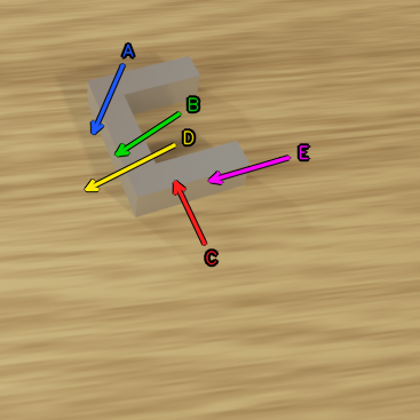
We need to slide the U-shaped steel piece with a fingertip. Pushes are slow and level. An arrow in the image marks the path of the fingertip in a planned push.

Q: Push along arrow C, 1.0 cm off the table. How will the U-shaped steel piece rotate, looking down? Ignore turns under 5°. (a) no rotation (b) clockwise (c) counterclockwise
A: a
